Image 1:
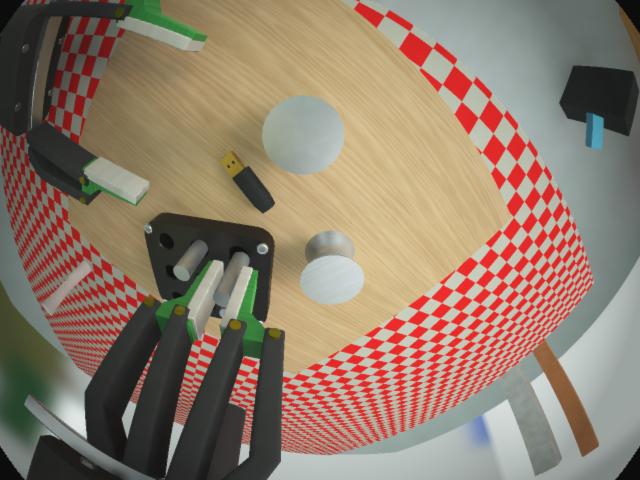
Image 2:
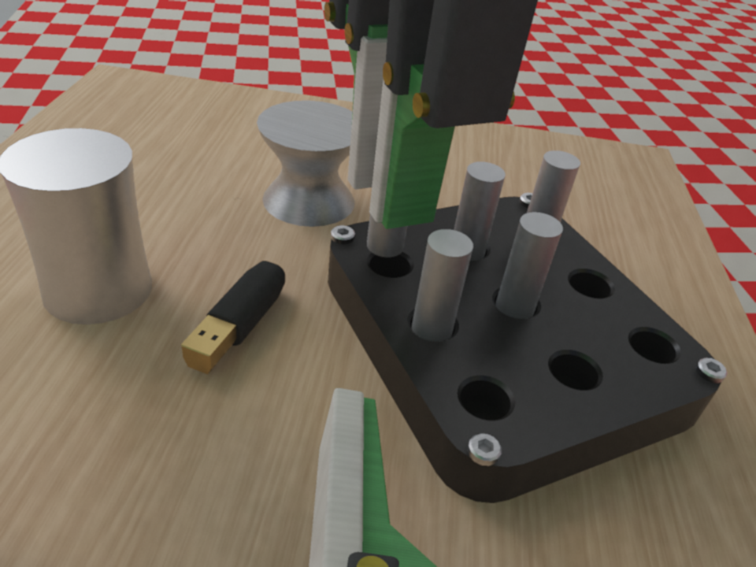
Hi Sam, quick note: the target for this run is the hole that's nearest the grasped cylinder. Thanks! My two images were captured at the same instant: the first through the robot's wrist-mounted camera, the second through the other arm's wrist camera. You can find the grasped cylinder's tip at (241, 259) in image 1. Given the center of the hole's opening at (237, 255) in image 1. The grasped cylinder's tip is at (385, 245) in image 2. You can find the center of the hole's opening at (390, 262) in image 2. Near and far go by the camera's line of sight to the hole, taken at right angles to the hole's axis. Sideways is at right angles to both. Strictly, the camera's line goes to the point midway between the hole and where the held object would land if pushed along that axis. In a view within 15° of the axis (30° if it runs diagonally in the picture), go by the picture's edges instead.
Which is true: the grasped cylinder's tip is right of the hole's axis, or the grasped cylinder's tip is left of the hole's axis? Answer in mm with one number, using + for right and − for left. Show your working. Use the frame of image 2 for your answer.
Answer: Tip at (385, 245), hole at (390, 262)
Gap along the axis ≈ 3.8 mm
Pushed straight in, it lands at (383, 256)
Its miss has a component of 7.4 px left
Scale that way ≈ 3.59 px/mm
Offset = 7.4 / 3.59 = 2.1 mm
Answer: -2.1
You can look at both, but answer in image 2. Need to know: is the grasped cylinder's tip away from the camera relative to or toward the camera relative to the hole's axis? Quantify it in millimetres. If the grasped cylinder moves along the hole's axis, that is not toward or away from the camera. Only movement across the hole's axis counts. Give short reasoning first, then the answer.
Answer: Image 2: tip at (385, 245), hole at (390, 262)
Image 1: tip at (241, 259), hole at (237, 255)
Let g be the gap along the axis, d the offset away from image 2's camera, and s the offset to the right in image 2
s ≈ -2.1 mm
In image 2 it looks 4.5 mm out along the axis: 0.79 g + 0.61 d = 4.5
In image 1 it looks 2.8 mm across the axis (right is positive): 0.99 d - 0.14 s = 2.8
Solving: g = 3.7 mm, d = 2.5 mm
Answer: 2.5 mm away
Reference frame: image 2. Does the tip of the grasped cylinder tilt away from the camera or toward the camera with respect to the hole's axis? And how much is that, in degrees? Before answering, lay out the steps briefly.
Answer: If it were straight, the grasped cylinder would be seen about 54° from end-on
It's seen about 53° from end-on
Its tail end leans 54 - 53 = 1° toward the camera, so its tip points away from the camera
Answer: 1° away
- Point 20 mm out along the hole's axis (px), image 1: (227, 276)
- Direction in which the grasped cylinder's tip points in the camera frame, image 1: [0.00, -0.50, 0.87]
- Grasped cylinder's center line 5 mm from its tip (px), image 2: (387, 230)
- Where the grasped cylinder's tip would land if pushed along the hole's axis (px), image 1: (242, 255)
